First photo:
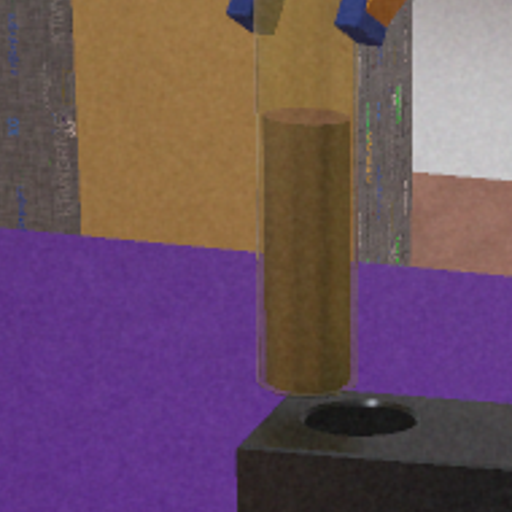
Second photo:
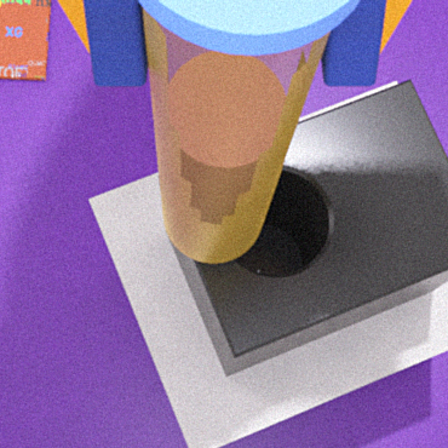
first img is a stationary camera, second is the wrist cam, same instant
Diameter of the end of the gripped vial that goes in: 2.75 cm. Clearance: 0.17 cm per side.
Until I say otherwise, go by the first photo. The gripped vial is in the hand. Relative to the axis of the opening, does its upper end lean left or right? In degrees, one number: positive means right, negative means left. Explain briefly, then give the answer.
Tip at (307,384)
50 mm back along its center line: (307,214)
If it were straight, that would be at (306,213)
The difference has a component of 1.2 px right
At about 3.71 px/mm, that's 1.2 / 3.71 = 0.3 mm
Its upper end leans asin(0.3 / 50) = 0° that way
So: 0
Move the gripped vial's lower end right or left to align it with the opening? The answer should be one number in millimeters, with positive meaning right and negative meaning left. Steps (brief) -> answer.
Tip at (307,384), opening at (360,417)
Gap along the axis ≈ 6.5 mm
Pushed straight in, it lands at (307,406)
Its miss has a component of 52.6 px left
Scale that way ≈ 3.61 px/mm
Offset = 52.6 / 3.61 = 14.6 mm
So: 14.6
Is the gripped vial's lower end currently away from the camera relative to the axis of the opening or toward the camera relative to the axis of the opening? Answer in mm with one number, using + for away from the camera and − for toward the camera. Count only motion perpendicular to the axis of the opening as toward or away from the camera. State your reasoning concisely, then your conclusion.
The first photo: tip at (307,384), opening at (360,417)
The second photo: tip at (212,215), opening at (275,220)
Let g be the gap along the axis, d the offset away from the first photo's camera, and s the offset to the right in the first photo
s ≈ -14.6 mm
In the first photo it looks 9.4 mm out along the axis: 0.95 g + 0.31 d = 9.4
In the second photo it looks -16.8 mm across the axis (right is positive): -0.84 d + 0.55 s = -16.8
Solving: g = 6.5 mm, d = 10.4 mm
So: 10.4
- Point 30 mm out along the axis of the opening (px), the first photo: (360,315)
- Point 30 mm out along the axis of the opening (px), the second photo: (286,189)
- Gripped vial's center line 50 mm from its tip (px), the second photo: (220,155)
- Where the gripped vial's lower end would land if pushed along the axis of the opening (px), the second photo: (212,221)
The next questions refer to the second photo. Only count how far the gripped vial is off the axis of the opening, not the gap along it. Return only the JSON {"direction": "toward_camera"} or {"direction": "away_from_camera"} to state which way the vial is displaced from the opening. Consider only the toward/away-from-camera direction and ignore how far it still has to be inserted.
{"direction": "toward_camera"}
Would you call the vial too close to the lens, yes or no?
Yes
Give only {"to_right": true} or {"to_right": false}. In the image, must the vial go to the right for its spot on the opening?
{"to_right": true}
